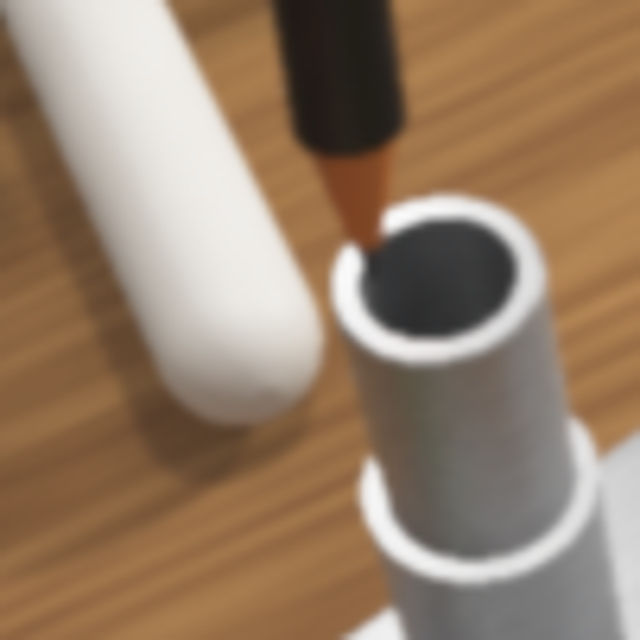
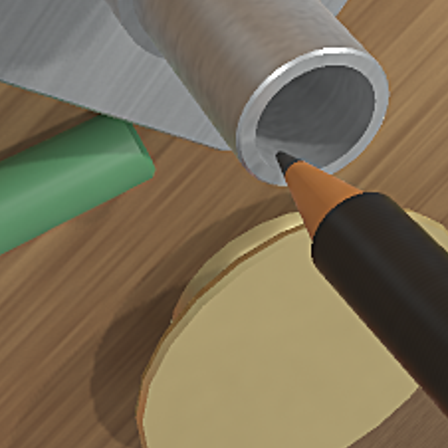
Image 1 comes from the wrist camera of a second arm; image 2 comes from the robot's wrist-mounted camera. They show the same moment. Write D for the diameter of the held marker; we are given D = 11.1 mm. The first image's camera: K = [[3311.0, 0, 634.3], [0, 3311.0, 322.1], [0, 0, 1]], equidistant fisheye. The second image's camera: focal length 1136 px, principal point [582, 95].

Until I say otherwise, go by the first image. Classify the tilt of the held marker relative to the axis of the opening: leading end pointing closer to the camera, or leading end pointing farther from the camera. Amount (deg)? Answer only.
closer, 8°
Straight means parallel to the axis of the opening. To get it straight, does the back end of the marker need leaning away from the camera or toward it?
Toward the camera
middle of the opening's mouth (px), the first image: [437, 277]
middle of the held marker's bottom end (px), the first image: [372, 277]
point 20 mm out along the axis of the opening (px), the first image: [407, 140]
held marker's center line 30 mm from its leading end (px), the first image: [335, 33]
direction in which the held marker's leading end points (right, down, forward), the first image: [0.06, 0.73, 0.68]
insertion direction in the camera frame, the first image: [0.09, 0.62, 0.78]
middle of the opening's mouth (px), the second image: [317, 120]
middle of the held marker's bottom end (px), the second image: [279, 155]
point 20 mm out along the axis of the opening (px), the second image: [397, 218]
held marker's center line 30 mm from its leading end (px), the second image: [405, 286]
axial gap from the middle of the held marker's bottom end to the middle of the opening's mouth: 1.7 mm
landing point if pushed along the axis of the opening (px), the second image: [273, 147]
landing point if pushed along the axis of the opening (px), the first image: [374, 288]
